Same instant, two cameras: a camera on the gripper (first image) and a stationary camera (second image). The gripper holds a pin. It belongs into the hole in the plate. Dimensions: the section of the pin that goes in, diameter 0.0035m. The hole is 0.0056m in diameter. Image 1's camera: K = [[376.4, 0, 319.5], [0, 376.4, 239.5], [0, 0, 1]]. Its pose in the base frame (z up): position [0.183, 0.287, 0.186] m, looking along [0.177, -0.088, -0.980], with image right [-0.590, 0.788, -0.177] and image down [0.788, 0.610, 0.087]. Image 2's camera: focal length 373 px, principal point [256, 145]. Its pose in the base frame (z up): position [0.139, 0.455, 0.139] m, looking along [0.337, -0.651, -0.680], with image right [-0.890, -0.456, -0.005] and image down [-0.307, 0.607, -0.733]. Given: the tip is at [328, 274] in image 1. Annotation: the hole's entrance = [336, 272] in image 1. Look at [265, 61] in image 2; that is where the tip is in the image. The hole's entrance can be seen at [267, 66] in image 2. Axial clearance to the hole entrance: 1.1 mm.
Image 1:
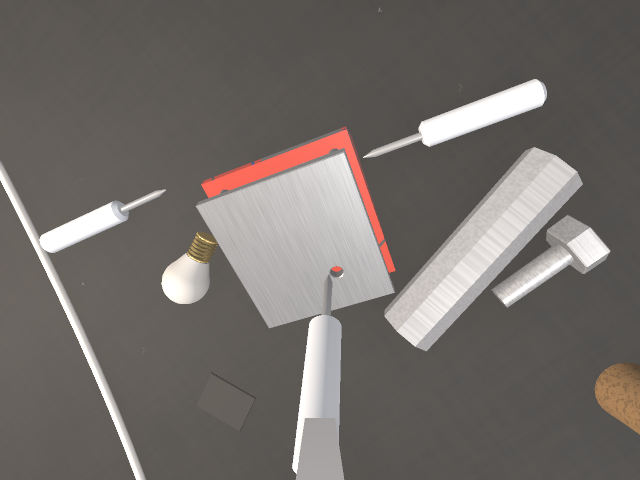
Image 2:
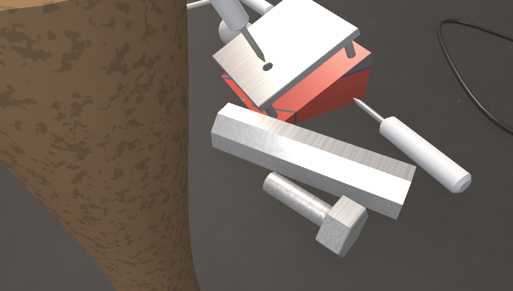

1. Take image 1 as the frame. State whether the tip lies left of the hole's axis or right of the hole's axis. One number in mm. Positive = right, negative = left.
-3.4

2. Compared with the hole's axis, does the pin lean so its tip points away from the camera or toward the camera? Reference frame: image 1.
Toward

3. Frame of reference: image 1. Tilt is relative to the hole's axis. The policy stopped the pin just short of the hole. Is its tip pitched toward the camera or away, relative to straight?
Its tip is pitched toward the camera.

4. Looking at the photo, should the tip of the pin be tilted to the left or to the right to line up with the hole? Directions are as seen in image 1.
To the left.

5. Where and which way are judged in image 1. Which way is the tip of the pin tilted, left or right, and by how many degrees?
Right, 3 degrees

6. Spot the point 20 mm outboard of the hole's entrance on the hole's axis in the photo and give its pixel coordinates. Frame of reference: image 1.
[337, 302]

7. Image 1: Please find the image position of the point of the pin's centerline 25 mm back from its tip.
[325, 317]

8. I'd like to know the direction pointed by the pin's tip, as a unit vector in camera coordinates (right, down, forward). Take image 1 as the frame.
[0.06, -0.56, 0.82]

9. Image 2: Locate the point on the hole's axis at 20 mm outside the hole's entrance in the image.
[253, 41]

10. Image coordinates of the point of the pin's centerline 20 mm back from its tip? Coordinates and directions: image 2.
[248, 36]

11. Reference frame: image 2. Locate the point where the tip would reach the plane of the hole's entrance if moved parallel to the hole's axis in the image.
[265, 63]

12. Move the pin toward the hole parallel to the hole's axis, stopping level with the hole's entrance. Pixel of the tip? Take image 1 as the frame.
[328, 273]
